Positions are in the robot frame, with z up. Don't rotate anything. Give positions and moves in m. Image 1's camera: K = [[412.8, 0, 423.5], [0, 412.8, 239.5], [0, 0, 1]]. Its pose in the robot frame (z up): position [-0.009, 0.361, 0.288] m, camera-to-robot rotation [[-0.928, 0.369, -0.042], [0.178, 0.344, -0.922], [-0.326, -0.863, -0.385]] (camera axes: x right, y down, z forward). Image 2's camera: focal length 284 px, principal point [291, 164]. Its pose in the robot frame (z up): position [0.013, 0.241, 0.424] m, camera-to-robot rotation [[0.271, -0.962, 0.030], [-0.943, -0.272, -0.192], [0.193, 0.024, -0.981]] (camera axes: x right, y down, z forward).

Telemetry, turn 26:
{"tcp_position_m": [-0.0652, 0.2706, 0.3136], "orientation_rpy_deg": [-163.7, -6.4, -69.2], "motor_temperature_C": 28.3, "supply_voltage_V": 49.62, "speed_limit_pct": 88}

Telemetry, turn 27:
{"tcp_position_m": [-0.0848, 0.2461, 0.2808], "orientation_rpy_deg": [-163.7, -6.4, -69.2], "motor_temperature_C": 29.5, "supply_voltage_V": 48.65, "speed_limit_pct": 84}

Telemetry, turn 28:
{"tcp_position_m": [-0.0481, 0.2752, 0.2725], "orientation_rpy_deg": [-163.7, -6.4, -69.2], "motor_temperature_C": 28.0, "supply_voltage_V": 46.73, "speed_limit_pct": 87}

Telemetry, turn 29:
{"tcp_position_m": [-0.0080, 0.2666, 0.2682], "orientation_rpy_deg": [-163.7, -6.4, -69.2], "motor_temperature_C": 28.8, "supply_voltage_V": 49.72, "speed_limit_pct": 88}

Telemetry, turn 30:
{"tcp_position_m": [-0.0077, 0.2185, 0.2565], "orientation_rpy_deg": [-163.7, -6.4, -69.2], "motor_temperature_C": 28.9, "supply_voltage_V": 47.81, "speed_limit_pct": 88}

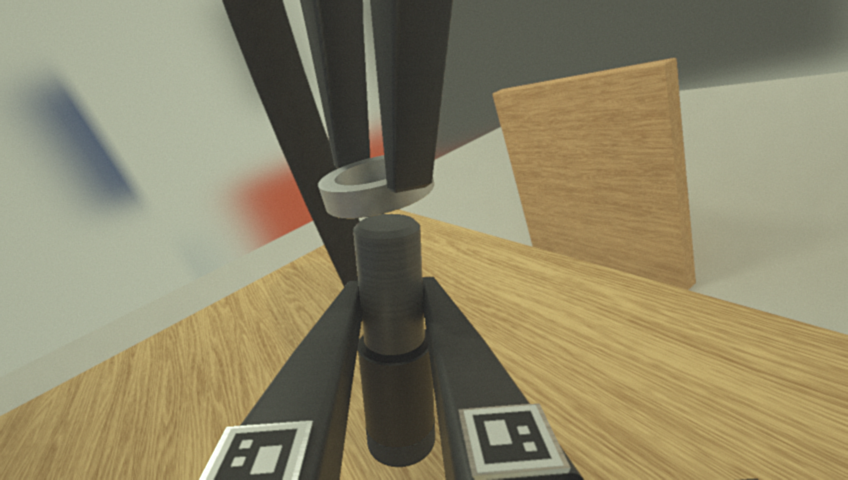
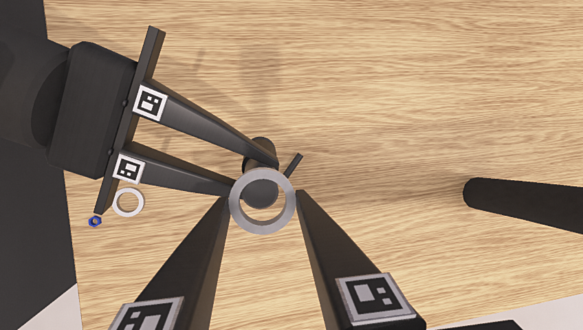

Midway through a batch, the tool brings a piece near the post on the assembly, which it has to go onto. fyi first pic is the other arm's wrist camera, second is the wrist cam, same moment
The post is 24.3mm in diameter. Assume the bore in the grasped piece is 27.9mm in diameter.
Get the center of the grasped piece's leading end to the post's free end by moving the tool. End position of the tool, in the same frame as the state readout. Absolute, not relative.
[-0.0061, 0.2198, 0.2467]

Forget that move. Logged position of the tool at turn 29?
[-0.0080, 0.2666, 0.2682]
